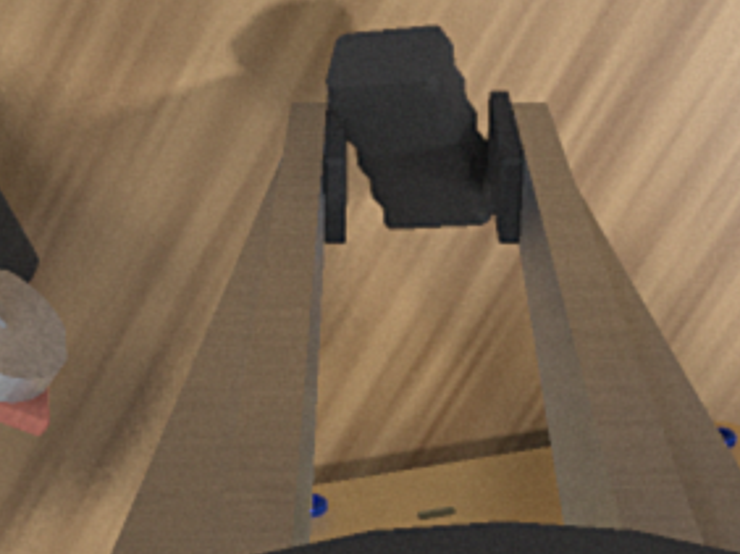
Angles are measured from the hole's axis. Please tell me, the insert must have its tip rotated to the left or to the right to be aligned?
To the left.
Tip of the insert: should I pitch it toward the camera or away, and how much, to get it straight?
Toward, 24.8°
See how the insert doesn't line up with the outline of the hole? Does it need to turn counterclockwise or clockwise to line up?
counterclockwise
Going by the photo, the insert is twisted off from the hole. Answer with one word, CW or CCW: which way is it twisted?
CW
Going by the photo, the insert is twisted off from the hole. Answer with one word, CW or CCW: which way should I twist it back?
CCW
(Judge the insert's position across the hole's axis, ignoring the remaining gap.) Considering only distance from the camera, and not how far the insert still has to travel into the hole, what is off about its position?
It is too far from the camera
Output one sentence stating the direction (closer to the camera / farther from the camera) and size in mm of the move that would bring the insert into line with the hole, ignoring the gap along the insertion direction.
Move it 1 mm closer to the camera.
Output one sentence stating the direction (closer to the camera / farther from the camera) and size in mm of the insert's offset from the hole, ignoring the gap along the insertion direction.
The insert is 1 mm farther from the camera.
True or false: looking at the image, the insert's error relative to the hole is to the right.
True
